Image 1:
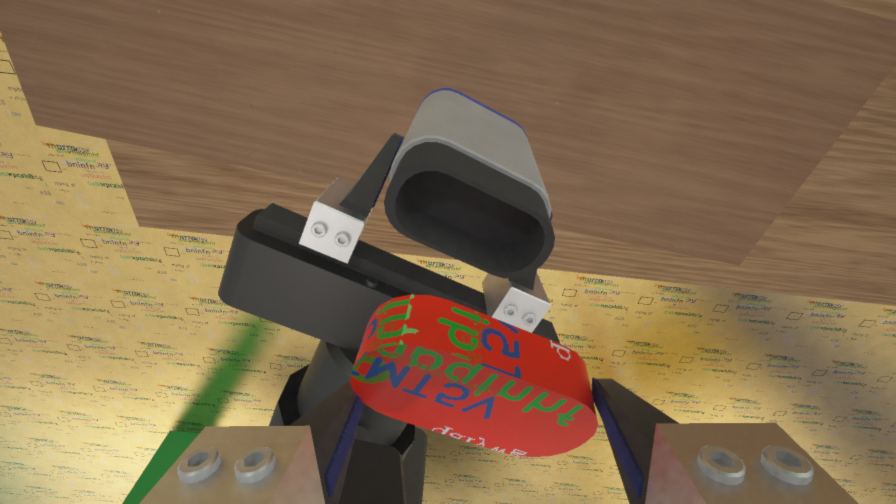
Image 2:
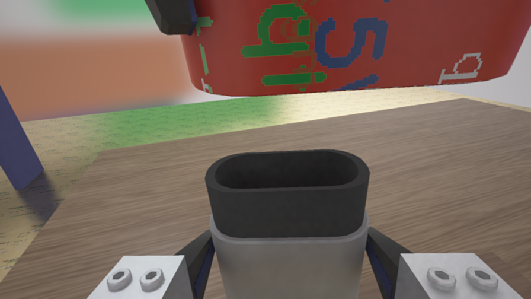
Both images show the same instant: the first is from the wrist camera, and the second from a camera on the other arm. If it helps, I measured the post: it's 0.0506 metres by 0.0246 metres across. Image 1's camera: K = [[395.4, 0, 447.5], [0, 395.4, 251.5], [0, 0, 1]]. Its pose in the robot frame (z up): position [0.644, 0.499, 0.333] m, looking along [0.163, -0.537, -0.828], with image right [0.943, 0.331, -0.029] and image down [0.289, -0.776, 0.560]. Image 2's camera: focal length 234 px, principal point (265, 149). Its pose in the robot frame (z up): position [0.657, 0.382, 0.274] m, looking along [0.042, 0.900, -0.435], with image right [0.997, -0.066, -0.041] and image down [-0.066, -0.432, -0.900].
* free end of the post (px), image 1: (470, 225)
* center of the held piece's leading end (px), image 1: (477, 356)
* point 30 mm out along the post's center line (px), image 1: (469, 292)
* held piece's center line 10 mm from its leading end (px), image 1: (475, 394)
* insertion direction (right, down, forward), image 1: [0.06, -0.55, 0.84]
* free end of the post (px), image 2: (284, 167)
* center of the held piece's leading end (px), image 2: (334, 67)
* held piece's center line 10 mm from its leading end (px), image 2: (339, 7)
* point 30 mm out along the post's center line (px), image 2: (280, 69)
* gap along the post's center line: 31 mm
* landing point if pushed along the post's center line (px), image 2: (327, 197)
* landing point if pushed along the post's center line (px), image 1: (477, 278)

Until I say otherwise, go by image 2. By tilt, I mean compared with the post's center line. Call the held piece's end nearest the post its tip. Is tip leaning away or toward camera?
away

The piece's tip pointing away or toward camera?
away

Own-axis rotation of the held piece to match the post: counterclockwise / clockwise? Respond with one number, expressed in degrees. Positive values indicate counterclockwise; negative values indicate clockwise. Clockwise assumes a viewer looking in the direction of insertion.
-1

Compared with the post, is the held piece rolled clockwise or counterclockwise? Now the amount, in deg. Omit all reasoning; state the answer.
counterclockwise, 1°

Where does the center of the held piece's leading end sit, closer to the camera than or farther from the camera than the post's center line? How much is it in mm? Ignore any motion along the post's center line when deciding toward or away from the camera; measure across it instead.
closer, 15 mm

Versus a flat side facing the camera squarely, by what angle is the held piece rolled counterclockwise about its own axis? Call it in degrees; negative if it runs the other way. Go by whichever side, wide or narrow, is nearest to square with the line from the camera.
+14

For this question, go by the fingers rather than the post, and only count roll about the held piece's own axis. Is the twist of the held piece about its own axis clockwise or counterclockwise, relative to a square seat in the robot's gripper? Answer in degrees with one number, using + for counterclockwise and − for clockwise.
-28
